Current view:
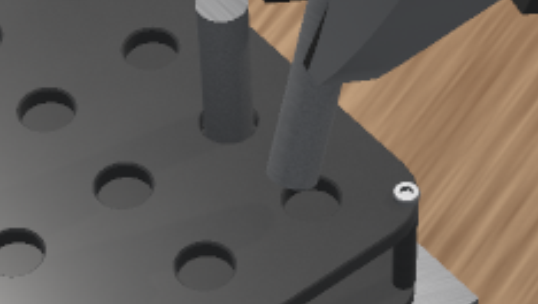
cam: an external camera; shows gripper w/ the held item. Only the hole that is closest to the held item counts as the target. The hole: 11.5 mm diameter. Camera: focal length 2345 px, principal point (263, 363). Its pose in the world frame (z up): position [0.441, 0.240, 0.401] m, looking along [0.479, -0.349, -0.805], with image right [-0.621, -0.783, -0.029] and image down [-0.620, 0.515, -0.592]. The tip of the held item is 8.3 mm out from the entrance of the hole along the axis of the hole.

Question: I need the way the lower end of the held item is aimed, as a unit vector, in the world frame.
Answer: [-0.12, 0.39, -0.91]

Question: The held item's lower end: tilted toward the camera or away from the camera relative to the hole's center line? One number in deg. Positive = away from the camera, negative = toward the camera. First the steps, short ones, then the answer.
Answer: Lower end at (291, 176)
20 mm back along its center line: (314, 86)
If it were straight, that would be at (289, 106)
The difference has a component of 25.8 px away from the camera
At about 3.9 px/mm, that's 25.8 / 3.9 = 6.6 mm
Its tail end leans asin(6.6 / 20) = 19° that way, so its lower end points toward the camera
=> -19

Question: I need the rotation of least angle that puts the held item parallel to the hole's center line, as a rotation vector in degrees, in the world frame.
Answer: [-23, -7, 0]

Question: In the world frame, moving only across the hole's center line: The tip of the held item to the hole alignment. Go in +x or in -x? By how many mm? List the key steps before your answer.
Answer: Move right ≈ 3.8 mm, along [-0.61, -0.79, 0.00]
Move away from the camera ≈ 1.3 mm, along [0.79, -0.61, 0.00]
x: 3.8 × -0.61 + 1.3 × 0.79 = -1.3 mm
=> -x, 1.3 mm

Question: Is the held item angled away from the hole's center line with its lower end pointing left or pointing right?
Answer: left

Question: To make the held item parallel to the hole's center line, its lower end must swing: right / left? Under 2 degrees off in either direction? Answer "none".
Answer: right

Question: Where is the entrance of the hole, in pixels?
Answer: (311, 198)

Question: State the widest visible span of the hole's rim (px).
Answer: 58 px

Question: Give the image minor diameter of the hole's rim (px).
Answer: 44 px

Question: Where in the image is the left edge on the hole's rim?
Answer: (282, 199)

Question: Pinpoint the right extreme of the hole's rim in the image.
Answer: (340, 197)

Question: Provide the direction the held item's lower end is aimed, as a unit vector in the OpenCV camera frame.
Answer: [-0.21, 0.81, 0.54]

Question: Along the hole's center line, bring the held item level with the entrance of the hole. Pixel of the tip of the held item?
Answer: (292, 203)

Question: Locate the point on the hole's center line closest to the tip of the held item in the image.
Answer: (310, 170)
